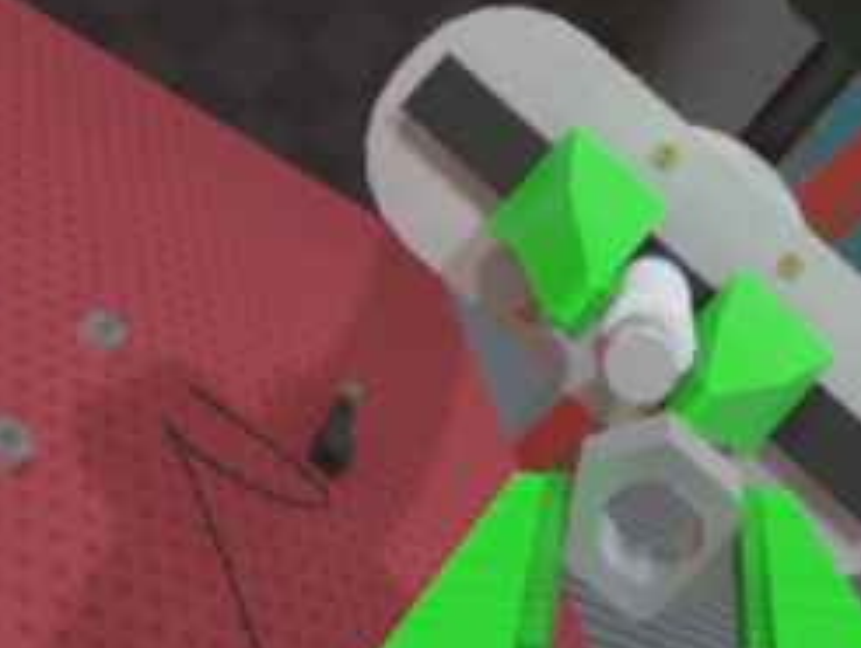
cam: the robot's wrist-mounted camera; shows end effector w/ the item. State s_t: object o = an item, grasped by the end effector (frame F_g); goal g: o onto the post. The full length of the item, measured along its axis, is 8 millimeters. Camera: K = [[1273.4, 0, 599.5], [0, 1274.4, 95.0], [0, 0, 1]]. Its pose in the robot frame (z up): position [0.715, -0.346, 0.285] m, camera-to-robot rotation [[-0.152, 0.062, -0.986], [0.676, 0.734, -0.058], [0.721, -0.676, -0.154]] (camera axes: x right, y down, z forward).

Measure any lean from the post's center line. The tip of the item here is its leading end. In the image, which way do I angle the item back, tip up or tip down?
Tip down
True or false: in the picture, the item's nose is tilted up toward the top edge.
True
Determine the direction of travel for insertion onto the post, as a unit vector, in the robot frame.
[-0.99, 0.00, -0.13]
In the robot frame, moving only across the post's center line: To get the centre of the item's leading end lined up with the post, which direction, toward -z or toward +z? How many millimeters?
4 mm +z
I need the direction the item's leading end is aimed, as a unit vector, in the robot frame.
[-1.00, -0.09, -0.04]
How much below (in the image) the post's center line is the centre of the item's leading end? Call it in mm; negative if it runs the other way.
7
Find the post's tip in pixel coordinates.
(640, 367)
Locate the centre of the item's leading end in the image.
(652, 495)
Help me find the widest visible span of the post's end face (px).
76
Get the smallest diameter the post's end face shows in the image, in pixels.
75
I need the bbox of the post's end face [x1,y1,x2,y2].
[603, 329, 678, 405]
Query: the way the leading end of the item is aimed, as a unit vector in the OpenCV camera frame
[0.06, -0.10, 0.99]
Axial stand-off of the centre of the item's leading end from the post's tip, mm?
Unclear when looking along the axis: probably 27 to 45 mm. A side view would settle it.
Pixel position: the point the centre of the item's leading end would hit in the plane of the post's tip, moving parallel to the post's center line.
(655, 426)
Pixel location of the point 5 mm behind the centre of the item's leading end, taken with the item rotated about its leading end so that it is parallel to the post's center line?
(652, 510)
